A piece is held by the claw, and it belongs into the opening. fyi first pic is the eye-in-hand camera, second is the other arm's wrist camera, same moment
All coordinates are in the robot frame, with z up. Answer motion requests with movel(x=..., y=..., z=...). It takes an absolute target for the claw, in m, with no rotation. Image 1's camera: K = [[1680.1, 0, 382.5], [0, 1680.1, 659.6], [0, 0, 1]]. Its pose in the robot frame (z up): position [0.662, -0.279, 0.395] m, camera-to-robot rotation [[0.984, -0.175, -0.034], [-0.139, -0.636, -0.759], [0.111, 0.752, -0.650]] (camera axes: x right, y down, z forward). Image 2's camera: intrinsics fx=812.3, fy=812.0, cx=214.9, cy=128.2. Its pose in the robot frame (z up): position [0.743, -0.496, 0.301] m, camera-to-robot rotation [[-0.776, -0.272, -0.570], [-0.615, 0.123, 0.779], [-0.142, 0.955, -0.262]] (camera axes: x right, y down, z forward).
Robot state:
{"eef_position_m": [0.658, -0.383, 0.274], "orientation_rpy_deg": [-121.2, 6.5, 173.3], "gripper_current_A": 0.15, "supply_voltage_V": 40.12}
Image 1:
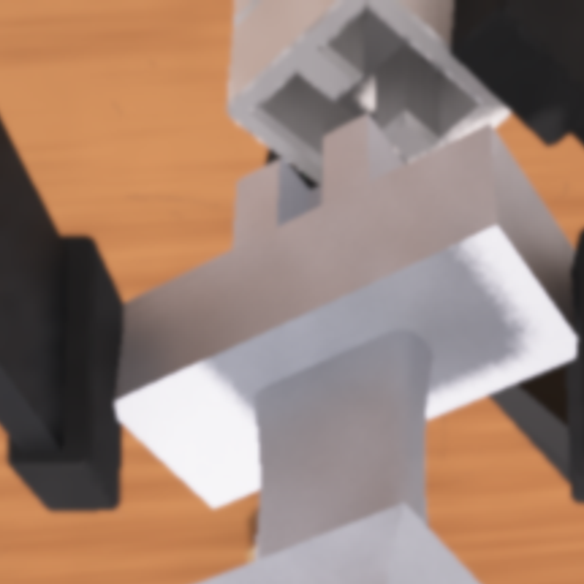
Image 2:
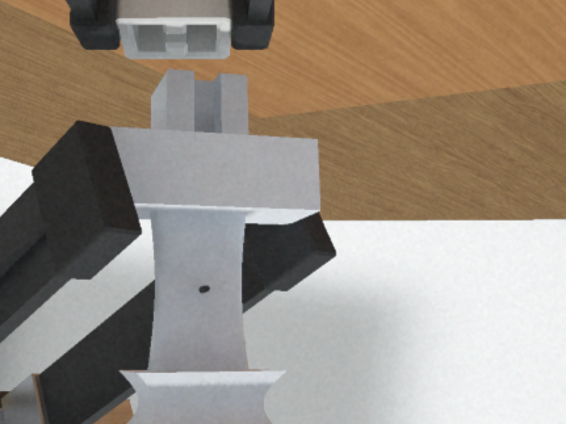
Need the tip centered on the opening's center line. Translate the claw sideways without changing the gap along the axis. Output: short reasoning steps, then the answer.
Now at [0.658, -0.383, 0.274]
Move by [0.003, 0.003, 0.001]
x: 0.658 + 0.003 = 0.661
y: -0.383 + 0.003 = -0.380
z: 0.274 + 0.001 = 0.275
=> movel(x=0.661, y=-0.380, z=0.275)
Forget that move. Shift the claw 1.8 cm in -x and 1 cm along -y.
movel(x=0.640, y=-0.393, z=0.274)
